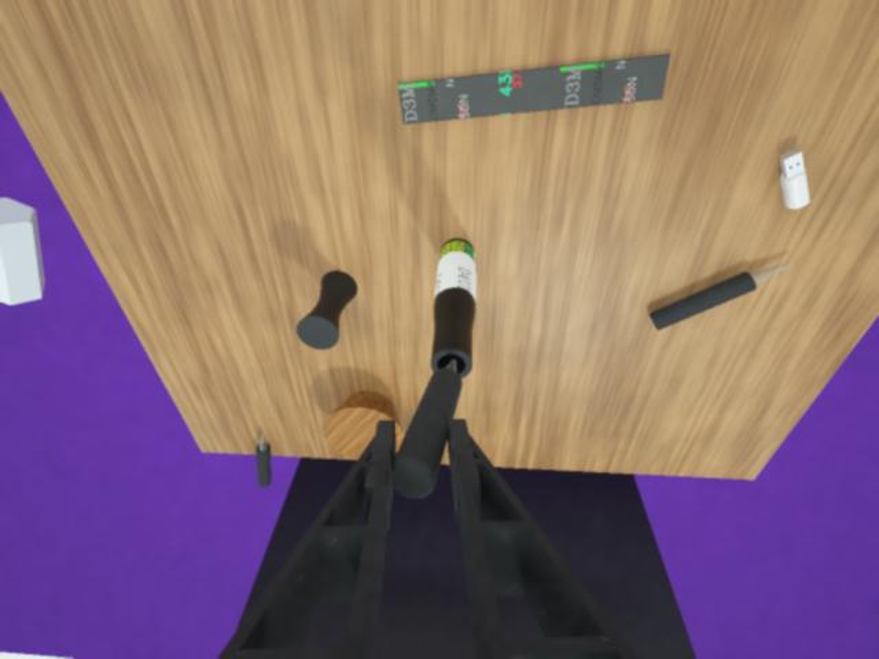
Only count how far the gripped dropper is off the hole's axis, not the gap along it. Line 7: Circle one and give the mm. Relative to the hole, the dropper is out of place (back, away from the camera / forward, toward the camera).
Forward, toward the camera, 3 mm

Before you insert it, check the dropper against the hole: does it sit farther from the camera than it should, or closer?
Closer

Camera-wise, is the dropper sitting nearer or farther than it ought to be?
nearer

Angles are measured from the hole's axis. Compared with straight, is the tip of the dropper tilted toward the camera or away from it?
The tip is tilted 18° away from the camera.

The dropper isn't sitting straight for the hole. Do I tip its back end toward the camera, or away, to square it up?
Away

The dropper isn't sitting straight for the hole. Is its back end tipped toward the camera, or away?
Toward

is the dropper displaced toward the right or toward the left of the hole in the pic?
toward the right

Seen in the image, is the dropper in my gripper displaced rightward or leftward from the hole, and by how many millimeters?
Rightward, 1 mm

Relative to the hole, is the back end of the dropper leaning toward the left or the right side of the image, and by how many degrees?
Toward the left side, 7 degrees

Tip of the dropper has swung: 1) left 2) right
2

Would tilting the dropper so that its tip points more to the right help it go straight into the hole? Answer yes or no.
no
